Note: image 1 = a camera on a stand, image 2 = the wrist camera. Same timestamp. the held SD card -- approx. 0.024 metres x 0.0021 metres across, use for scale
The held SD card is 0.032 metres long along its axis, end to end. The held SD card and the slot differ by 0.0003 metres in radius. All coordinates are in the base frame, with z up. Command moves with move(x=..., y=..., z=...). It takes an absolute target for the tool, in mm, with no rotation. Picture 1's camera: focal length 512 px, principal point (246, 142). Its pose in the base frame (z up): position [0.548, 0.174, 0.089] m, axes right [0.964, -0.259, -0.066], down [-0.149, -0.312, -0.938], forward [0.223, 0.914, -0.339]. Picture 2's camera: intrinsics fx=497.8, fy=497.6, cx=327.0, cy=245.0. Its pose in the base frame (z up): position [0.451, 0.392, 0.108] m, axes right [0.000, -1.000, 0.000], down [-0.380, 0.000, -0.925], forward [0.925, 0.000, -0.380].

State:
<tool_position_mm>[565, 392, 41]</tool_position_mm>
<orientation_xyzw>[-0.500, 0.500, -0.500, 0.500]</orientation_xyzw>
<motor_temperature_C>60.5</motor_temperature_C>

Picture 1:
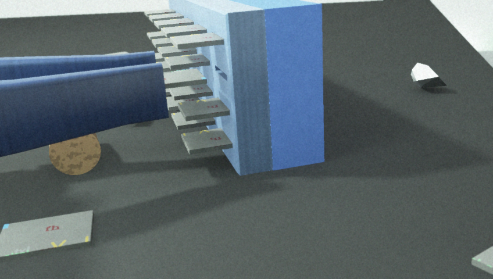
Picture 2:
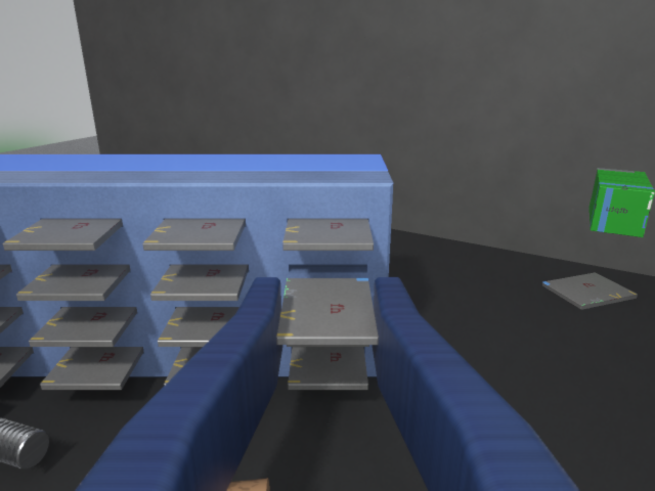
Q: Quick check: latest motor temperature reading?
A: 60.5 C

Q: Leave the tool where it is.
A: move(x=565, y=392, z=41)
